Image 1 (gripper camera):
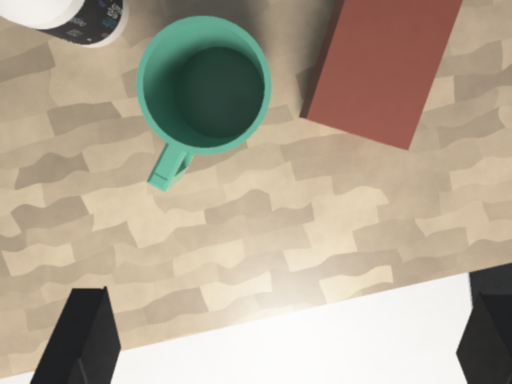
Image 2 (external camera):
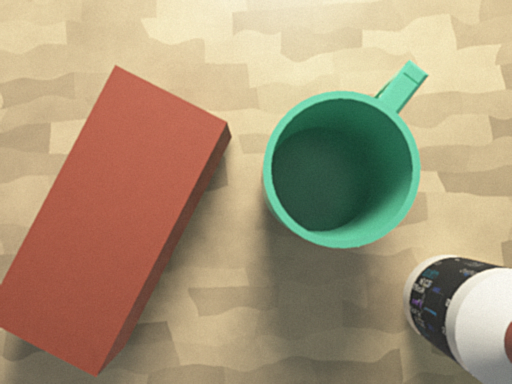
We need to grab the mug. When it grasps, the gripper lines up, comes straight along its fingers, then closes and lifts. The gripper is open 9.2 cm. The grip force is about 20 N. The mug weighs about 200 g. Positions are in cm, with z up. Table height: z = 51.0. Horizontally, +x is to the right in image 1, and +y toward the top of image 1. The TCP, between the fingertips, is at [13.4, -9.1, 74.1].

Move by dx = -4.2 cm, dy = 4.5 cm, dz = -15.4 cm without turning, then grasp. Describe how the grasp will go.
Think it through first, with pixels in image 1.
Open fingertips: [118, 126] and [281, 129]
Their height above the table: 7.7 cm
Way in: clear.
The fingers overlap it by 2.2 cm from their tips.
Width at the pads: 6.4 cm
Once gripped, the pads press on it about 15° from head-on.
Weight: about 200 g
Center of mass: [209, 100]
The pads can hold that.
Answer: It's held firmly, and lifts cleanly.
